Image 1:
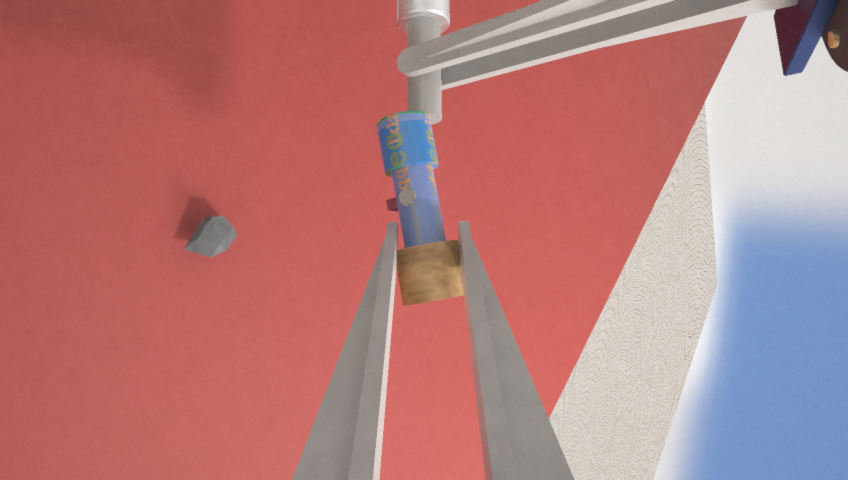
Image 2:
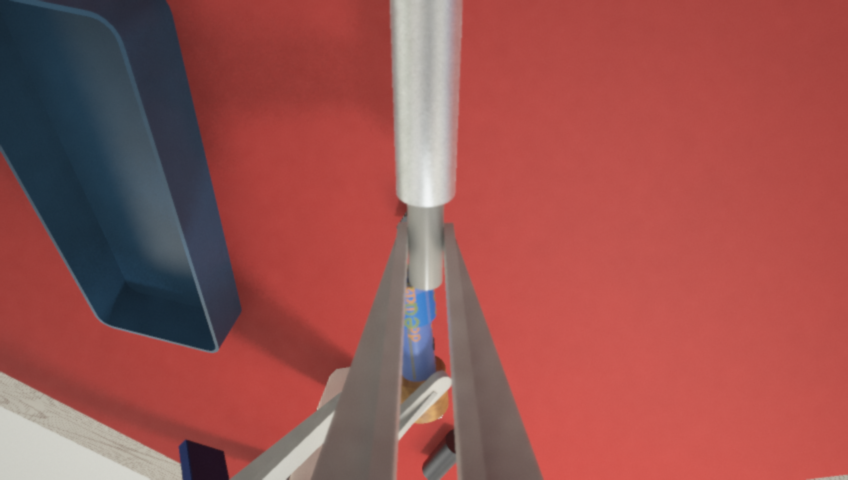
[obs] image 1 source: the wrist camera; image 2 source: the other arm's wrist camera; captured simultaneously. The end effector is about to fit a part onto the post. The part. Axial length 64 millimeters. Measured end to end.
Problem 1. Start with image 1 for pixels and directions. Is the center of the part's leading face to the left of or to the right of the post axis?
Left
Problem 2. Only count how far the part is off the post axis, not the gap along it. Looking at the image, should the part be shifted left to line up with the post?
No
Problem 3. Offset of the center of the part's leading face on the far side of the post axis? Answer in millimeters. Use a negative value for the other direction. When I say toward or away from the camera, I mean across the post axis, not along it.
-3.4
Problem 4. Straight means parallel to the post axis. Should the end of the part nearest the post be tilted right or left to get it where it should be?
right
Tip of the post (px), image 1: [424, 119]
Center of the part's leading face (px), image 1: [402, 120]
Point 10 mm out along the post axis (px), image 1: [424, 146]
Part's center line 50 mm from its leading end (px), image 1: [428, 259]
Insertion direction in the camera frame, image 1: [-0.01, -0.99, 0.11]
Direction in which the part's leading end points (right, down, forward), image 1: [-0.18, -0.98, 0.10]
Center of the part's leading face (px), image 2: [408, 274]
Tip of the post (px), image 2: [425, 279]
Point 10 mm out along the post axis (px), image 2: [425, 300]
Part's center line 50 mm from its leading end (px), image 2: [419, 378]
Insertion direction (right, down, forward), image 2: [0.00, -0.83, -0.55]
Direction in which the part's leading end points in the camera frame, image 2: [-0.09, -0.90, -0.42]
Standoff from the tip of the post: 1.7 mm
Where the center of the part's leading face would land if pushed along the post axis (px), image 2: [407, 271]
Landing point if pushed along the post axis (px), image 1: [402, 116]
